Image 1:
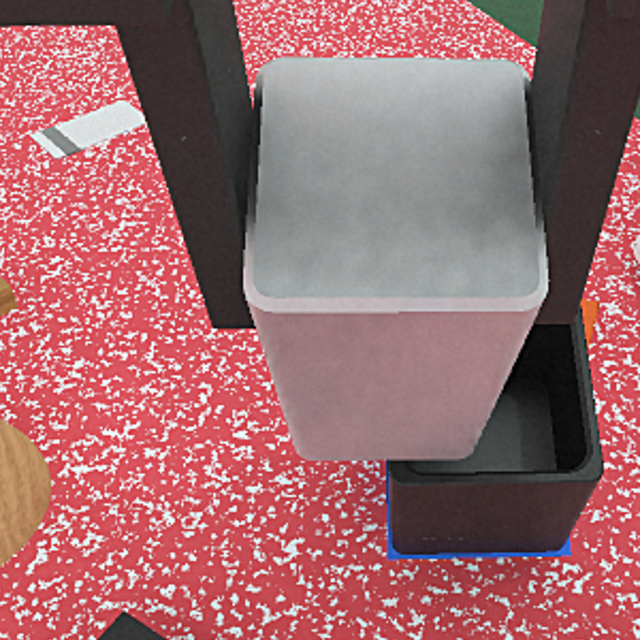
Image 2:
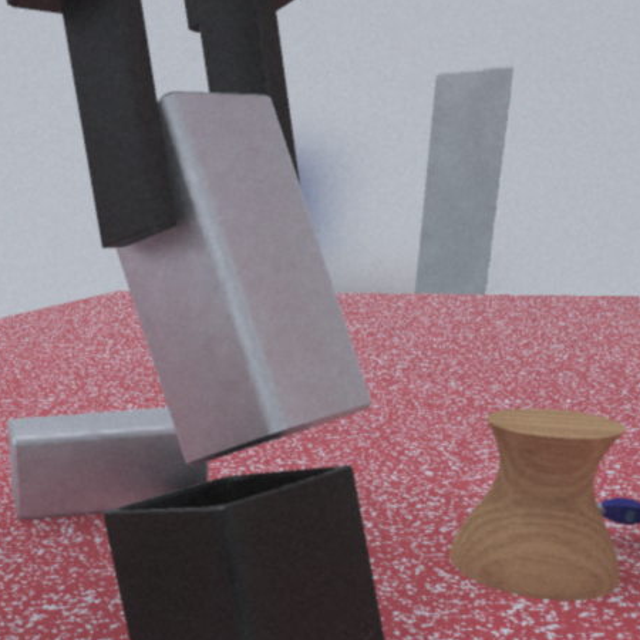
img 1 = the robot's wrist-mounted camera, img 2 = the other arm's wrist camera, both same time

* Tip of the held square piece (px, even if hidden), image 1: (384, 373)
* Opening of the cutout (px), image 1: (490, 384)
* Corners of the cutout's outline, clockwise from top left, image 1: (399, 308), (568, 305), (590, 468), (403, 471)
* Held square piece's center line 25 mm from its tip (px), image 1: (387, 329)
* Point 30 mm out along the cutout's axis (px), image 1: (504, 311)
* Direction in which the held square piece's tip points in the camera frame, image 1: [-0.04, 0.41, 0.91]
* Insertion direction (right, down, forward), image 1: [0.00, 0.53, 0.85]
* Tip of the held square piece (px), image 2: (278, 438)
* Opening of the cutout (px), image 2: (223, 489)
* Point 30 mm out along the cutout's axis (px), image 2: (197, 357)
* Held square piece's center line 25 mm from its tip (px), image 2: (245, 339)
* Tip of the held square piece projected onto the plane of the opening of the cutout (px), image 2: (284, 470)
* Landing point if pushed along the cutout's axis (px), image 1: (385, 390)
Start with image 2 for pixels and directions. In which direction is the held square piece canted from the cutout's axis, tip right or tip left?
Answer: Right
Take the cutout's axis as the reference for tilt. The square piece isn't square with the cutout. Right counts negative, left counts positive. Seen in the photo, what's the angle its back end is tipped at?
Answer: 7°
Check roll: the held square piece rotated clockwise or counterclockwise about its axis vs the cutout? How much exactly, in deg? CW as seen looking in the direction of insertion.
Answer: 0°
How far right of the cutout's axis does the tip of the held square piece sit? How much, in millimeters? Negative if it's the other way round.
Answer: 14.5
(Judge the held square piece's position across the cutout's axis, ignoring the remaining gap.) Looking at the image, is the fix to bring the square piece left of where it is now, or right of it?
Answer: The fix is to bring it left.
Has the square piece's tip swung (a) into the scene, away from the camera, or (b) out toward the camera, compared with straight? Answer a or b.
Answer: b
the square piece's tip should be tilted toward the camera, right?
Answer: no
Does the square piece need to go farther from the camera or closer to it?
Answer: Closer to the camera, by 15.8 mm.
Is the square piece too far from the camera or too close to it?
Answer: Too far from the camera, by 15.8 mm.
